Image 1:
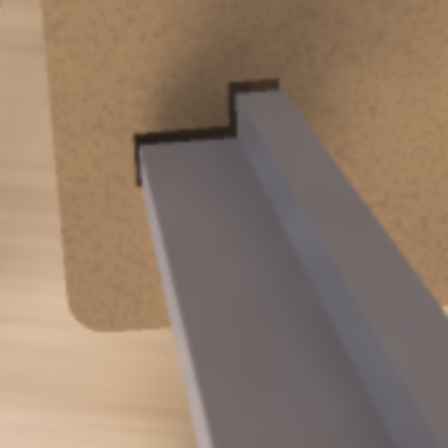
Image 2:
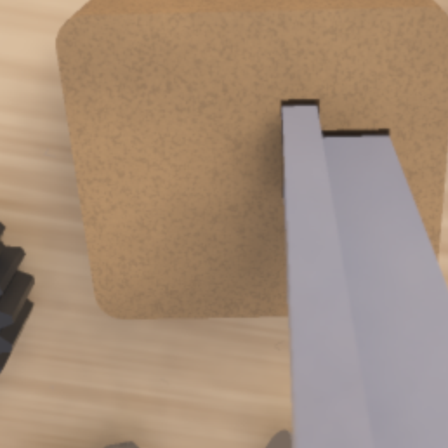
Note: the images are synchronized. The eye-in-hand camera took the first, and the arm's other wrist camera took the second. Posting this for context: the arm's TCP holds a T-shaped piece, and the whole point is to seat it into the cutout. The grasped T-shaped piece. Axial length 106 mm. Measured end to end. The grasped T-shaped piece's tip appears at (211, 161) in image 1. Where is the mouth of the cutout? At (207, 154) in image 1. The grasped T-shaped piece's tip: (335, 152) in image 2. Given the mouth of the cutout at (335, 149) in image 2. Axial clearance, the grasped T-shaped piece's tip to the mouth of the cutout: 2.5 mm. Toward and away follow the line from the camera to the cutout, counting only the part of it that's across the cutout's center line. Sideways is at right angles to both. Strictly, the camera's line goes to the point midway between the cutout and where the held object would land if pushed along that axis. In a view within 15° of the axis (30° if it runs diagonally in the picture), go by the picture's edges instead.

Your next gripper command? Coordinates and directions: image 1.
It's lined up and straight, so slide it straight in.

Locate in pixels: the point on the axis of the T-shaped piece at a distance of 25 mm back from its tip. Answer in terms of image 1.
(237, 225)

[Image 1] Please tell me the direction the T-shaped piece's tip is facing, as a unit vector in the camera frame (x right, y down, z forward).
[0.00, -0.33, 0.95]

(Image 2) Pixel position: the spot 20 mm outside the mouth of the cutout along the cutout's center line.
(343, 192)

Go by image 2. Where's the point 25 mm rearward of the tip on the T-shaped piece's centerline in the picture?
(346, 209)

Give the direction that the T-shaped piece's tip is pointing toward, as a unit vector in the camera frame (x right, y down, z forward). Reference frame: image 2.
[0.00, -0.44, 0.90]

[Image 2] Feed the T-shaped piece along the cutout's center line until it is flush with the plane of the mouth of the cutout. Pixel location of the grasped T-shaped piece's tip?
(334, 147)

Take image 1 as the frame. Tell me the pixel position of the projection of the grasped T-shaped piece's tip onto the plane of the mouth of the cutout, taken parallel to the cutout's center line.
(208, 156)
